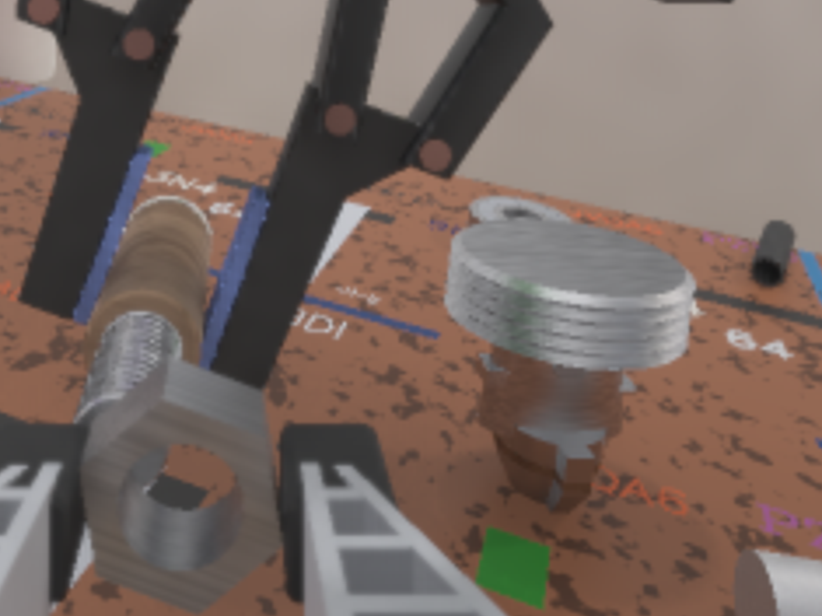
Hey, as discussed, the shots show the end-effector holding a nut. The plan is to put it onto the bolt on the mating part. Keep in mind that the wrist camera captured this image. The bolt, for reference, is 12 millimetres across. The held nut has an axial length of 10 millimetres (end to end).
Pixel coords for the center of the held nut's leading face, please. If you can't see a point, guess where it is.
(186, 452)

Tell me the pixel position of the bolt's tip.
(118, 445)

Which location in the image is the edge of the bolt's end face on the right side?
(168, 454)

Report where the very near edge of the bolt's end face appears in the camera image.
(127, 395)

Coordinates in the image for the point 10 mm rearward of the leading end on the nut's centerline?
(180, 506)

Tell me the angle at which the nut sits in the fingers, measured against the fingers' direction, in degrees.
0 degrees

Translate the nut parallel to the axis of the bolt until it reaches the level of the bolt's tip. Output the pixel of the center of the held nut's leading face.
(187, 448)

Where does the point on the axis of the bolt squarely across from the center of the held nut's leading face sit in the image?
(117, 450)
